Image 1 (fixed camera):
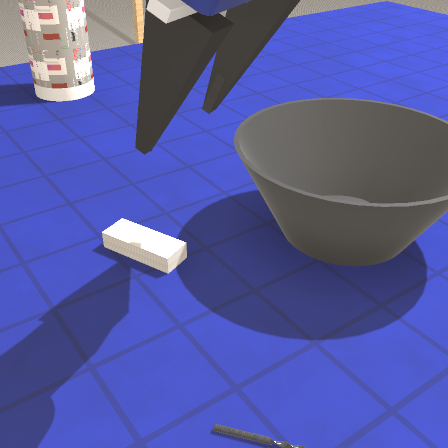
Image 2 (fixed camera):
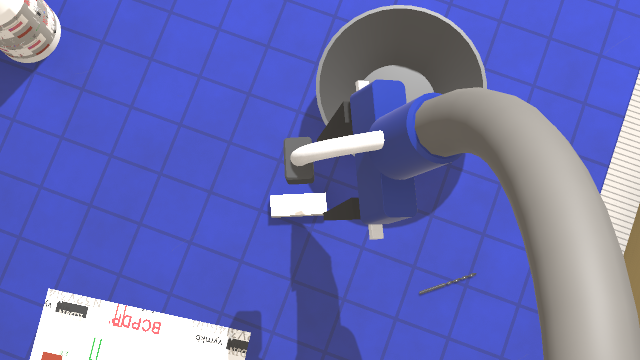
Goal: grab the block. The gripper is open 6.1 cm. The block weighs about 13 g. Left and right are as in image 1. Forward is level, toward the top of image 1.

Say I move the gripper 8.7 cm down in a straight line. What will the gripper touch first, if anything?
The bowl
